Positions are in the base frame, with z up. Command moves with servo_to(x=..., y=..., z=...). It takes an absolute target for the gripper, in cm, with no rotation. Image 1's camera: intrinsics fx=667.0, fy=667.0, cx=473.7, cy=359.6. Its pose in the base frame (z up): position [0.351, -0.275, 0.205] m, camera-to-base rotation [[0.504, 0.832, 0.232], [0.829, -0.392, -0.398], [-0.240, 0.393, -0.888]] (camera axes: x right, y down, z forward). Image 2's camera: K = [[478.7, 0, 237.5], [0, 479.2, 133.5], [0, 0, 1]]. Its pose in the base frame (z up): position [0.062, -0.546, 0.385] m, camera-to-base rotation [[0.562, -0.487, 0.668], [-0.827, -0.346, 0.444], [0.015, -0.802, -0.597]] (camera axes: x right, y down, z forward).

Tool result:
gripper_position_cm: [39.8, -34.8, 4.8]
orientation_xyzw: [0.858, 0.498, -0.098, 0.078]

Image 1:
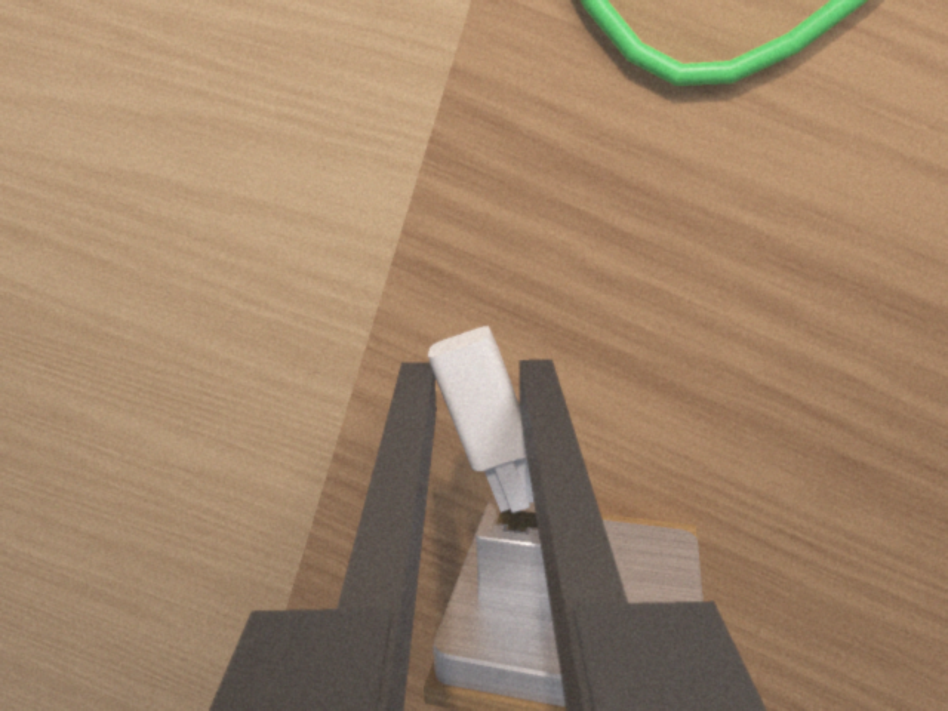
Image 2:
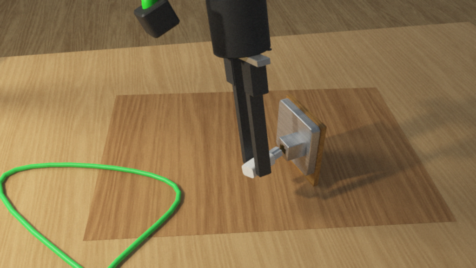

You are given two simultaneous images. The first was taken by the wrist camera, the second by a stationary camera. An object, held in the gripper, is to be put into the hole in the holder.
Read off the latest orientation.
[0.858, 0.498, -0.098, 0.078]
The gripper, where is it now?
[39.8, -34.8, 4.8]
